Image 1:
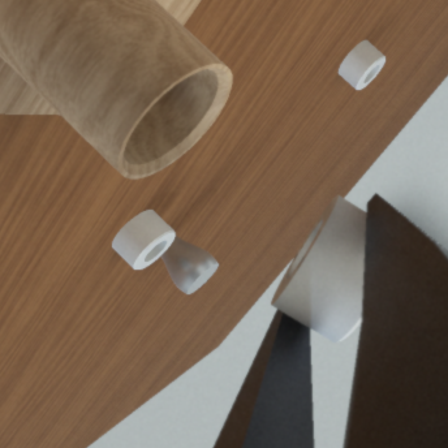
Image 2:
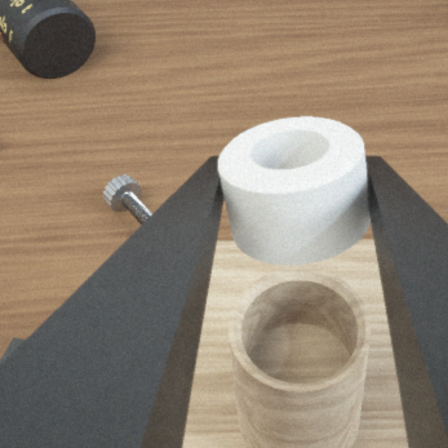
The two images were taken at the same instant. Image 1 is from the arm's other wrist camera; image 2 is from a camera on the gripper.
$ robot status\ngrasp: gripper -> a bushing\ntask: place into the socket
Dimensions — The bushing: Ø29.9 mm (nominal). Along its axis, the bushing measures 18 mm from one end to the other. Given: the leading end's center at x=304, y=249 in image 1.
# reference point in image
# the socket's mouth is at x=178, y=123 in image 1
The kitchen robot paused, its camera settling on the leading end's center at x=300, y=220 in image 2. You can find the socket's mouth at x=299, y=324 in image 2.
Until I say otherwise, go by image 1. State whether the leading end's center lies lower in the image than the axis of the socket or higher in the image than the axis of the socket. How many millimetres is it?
Lower, 1.0 mm

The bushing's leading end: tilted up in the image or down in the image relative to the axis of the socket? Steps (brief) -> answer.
Leading end at x=304, y=249
10 mm back along its center line: x=340, y=271
If it were straight, that would be at x=335, y=278
The difference has a component of 9.0 px up in the image
At about 4.31 px/mm, that's 9.0 / 4.31 = 2.1 mm
Its tail end leans asin(2.1 / 10) = 12° that way, so its leading end points down in the image
=> Down

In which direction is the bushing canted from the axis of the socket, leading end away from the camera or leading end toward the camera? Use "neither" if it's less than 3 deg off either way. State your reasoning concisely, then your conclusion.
If it were straight, the bushing would be seen about 83° from end-on
It's seen about 94° from end-on
Its tail end leans 94 - 83 = 11° away from the camera, so its leading end points toward the camera
=> Toward

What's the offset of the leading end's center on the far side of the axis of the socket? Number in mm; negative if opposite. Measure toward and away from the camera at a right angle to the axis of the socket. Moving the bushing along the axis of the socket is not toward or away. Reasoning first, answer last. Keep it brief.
Image 1: leading end at x=304, y=249, socket at x=178, y=123
Image 2: leading end at x=300, y=220, socket at x=299, y=324
Let g be the gap along the axis, d the offset away from image 1's camera, and s the offset downward in image 1
s ≈ 1.0 mm
In image 1 it looks 39.9 mm out along the axis: 0.93 g + 0.38 d = 39.9
In image 2 it looks 21.5 mm out along the axis: 0.54 g + 0.79 d - 0.29 s = 21.5
Solving: g = 43.9 mm, d = -2.4 mm
=> -2.4

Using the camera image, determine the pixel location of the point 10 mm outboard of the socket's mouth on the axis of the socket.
x=206, y=150

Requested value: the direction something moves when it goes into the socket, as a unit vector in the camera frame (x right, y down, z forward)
[-0.73, -0.68, 0.11]

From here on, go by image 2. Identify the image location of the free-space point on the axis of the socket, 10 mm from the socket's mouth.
x=299, y=302

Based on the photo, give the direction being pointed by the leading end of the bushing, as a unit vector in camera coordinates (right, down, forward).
[0.13, 0.88, 0.46]

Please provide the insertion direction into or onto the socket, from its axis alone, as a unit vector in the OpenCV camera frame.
[0.00, 0.74, 0.67]

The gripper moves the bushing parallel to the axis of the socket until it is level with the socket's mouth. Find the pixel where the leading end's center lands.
x=300, y=333

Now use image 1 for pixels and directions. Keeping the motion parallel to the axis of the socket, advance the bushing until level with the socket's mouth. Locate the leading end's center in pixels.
x=172, y=123

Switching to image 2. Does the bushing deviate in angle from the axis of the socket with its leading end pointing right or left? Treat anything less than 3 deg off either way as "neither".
Right

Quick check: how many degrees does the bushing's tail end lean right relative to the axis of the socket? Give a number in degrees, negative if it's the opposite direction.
-8

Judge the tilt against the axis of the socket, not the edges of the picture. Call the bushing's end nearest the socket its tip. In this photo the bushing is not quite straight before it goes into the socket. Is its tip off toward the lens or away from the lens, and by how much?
Toward the lens, 15°

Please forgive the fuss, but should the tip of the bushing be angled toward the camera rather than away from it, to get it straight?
No
